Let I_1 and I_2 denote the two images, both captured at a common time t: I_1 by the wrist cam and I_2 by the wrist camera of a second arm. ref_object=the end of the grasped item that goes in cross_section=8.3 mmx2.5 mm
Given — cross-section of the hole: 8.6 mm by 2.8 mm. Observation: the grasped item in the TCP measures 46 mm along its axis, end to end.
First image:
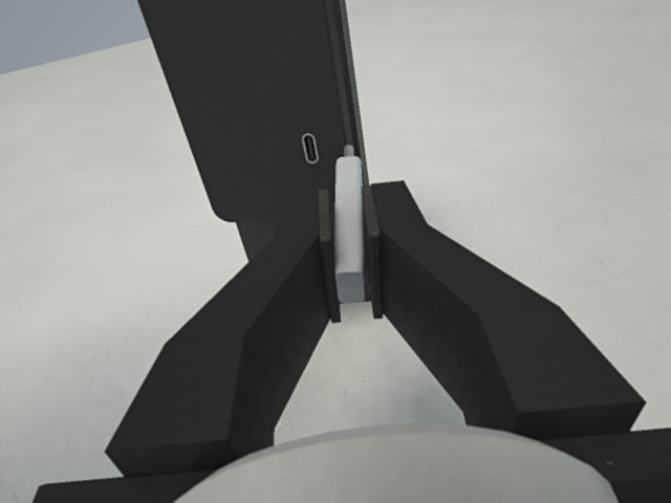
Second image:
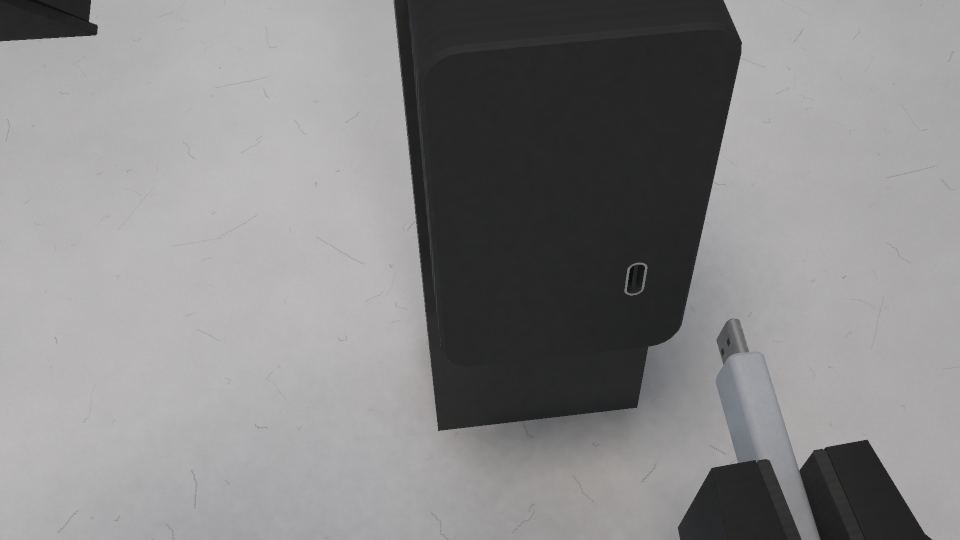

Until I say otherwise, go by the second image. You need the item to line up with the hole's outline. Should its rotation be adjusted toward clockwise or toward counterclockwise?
It should be adjusted toward counterclockwise.

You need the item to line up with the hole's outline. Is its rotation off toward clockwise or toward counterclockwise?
It's off toward clockwise.

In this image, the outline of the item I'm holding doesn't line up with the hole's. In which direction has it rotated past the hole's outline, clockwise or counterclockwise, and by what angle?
Clockwise, 4°.

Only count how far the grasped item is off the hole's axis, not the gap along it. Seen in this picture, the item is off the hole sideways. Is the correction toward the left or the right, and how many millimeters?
Toward the left, 13 mm

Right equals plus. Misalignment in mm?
13 mm

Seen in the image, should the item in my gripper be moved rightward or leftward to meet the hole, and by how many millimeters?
Leftward, 13 mm

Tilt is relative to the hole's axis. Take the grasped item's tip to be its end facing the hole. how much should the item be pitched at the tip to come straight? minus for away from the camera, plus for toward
-8°

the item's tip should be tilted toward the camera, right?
no
